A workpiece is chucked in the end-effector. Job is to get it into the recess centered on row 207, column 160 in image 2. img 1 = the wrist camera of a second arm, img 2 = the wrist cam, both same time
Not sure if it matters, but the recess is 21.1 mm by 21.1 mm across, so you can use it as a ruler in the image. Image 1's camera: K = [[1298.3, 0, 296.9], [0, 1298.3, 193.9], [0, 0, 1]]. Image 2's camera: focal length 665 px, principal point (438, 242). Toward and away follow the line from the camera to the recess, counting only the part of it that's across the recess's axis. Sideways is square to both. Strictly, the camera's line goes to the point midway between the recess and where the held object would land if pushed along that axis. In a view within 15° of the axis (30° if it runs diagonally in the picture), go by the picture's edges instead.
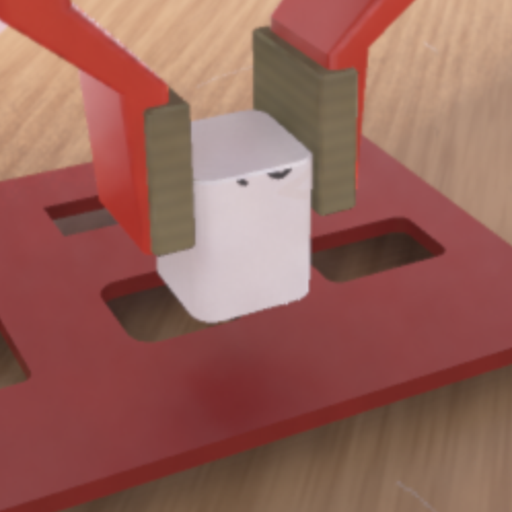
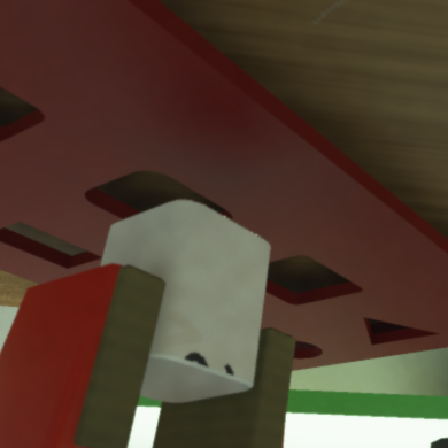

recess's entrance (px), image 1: (172, 300)
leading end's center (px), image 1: (232, 280)
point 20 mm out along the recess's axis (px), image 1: (167, 196)
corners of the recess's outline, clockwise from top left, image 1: (92, 286), (204, 258), (254, 314), (137, 347)
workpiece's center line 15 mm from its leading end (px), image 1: (231, 197)
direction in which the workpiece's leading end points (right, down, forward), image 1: [-0.01, 0.87, 0.49]
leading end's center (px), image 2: (193, 236)
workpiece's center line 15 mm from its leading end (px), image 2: (176, 323)
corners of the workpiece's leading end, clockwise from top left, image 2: (104, 226), (187, 195), (276, 246), (197, 270)
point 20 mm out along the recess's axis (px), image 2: (135, 307)
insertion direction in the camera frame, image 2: [0.03, -0.89, 0.45]
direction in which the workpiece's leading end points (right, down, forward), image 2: [0.00, -0.88, 0.47]
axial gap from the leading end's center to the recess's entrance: 11.9 mm
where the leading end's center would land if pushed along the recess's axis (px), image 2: (206, 175)
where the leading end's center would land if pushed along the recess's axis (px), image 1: (234, 342)
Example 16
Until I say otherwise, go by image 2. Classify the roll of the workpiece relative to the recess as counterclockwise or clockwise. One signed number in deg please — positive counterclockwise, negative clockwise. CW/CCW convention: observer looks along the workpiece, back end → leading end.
0.0
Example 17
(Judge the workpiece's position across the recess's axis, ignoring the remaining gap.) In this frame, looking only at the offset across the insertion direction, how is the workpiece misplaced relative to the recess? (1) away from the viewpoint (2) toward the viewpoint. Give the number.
2
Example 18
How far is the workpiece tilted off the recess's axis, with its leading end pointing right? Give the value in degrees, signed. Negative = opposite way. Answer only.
-1.4
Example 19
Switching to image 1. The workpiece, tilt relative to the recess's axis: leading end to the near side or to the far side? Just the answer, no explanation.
far side
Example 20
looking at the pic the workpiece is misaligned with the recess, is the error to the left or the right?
to the right
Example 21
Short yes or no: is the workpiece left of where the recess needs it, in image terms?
No
